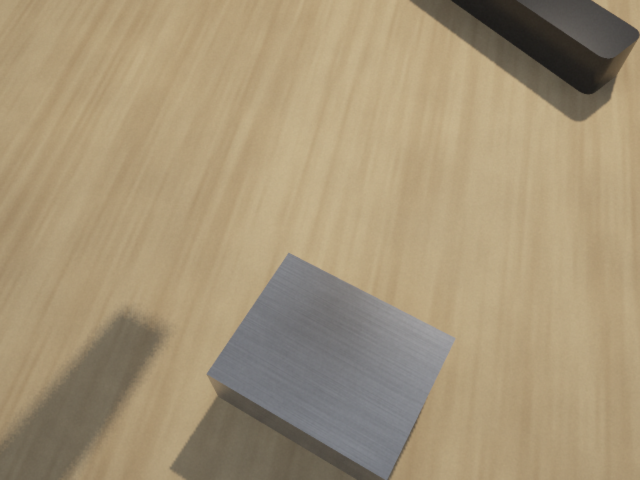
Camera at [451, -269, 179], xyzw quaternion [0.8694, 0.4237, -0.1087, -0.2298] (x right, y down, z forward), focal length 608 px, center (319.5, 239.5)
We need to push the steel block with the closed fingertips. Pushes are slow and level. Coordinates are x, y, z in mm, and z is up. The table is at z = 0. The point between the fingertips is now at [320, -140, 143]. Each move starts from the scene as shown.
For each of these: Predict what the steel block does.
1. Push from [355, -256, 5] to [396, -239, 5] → It slides along with almost no turn.
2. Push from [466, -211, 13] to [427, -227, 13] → It slides along with almost no turn.
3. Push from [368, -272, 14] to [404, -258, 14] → It slides, and turns counterclockwise by about 10° (seen from above).
